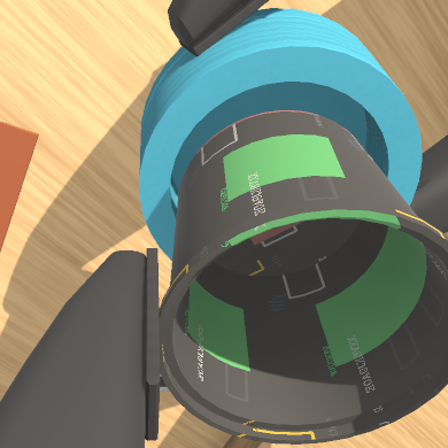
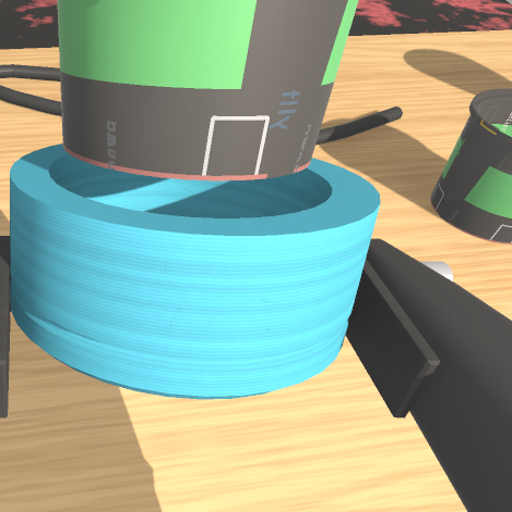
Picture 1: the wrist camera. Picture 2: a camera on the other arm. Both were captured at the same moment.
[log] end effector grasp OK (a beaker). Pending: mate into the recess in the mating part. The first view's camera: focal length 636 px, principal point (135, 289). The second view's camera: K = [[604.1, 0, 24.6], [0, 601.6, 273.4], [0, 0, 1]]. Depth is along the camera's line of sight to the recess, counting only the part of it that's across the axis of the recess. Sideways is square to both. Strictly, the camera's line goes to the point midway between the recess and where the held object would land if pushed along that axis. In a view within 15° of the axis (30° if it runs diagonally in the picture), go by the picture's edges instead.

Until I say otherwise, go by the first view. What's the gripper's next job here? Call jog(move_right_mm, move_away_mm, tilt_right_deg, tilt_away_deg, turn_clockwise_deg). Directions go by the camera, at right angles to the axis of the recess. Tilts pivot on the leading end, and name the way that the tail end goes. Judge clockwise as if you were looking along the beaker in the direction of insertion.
jog(1.4, -0.7, 0, 0, 0)
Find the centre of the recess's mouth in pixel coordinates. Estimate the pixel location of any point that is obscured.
(277, 187)
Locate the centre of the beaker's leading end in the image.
(273, 201)
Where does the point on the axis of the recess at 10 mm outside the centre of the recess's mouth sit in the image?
(286, 215)
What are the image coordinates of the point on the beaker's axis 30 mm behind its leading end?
(302, 304)
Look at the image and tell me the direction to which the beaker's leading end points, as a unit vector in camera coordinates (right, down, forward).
[0.02, -0.63, 0.78]
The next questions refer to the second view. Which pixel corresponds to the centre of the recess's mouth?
(183, 173)
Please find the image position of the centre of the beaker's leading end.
(181, 148)
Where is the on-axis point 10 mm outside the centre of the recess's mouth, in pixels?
(191, 106)
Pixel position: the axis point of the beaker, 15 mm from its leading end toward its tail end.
(194, 44)
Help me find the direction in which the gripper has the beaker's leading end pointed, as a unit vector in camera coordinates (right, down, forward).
[-0.01, 0.91, 0.41]
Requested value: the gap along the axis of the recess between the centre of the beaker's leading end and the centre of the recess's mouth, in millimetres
3.5 mm
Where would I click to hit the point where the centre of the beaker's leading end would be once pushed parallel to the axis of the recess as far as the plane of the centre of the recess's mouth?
(179, 170)
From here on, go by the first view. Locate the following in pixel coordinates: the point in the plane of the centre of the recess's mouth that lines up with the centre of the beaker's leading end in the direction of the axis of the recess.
(271, 192)
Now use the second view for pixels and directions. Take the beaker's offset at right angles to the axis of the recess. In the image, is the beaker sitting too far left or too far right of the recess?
Left
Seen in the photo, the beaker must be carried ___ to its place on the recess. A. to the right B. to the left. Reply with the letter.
A
